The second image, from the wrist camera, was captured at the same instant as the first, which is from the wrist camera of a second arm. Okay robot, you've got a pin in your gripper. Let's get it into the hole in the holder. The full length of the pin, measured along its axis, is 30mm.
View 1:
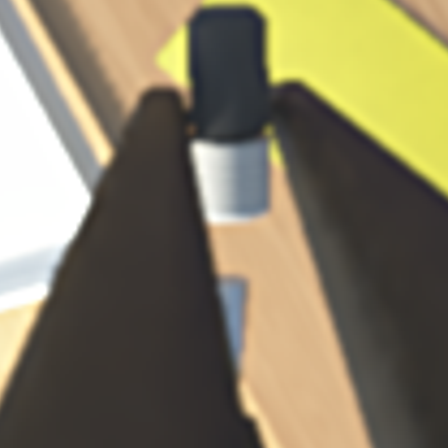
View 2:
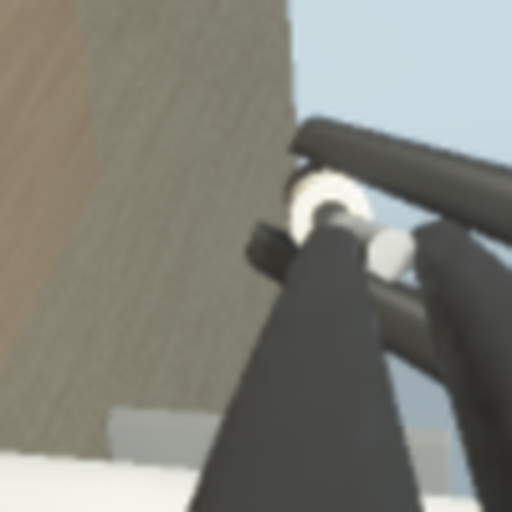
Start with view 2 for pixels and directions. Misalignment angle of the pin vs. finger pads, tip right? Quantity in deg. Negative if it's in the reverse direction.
-8.1
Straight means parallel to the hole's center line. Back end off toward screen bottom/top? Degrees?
Toward screen top, 3.8°
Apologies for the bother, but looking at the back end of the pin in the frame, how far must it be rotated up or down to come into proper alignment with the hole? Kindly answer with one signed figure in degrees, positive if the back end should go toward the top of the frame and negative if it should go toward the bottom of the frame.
-3.8°
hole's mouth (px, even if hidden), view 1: [230, 209]
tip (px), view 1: [229, 279]
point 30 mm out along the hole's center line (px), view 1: [233, 405]
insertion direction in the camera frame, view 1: [-0.03, -0.98, -0.17]
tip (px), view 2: [345, 232]
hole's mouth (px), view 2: [330, 221]
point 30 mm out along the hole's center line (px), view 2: [347, 255]
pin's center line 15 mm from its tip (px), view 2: [367, 242]
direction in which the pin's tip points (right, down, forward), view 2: [-0.13, -0.04, 0.99]
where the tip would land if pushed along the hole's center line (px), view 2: [340, 222]
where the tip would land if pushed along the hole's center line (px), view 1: [228, 212]
